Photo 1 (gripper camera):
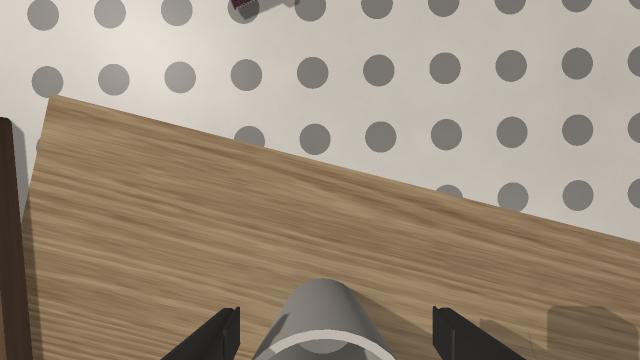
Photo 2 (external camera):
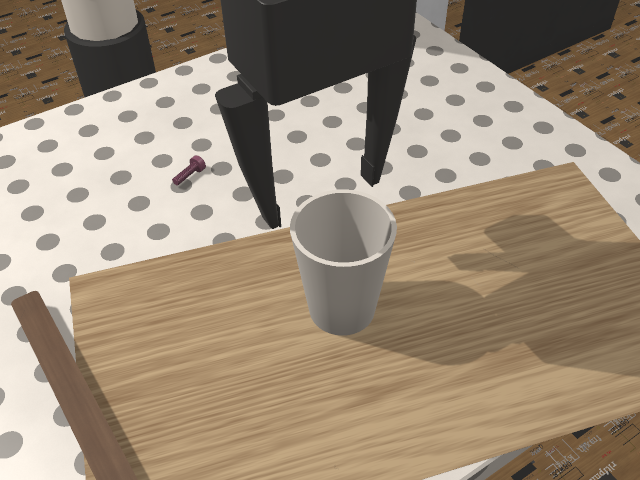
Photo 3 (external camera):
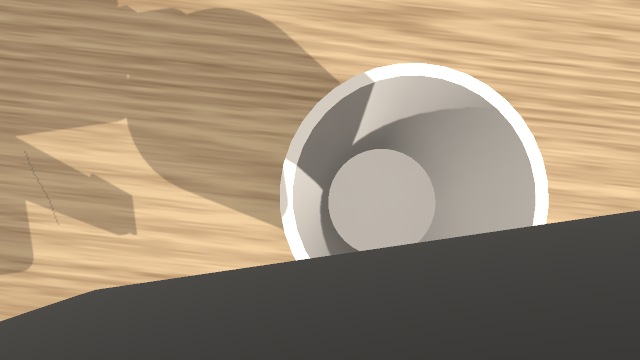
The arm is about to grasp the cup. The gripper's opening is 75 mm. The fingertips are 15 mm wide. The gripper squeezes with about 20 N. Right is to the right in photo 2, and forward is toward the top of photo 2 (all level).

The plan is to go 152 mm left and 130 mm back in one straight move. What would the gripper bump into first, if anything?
The cup
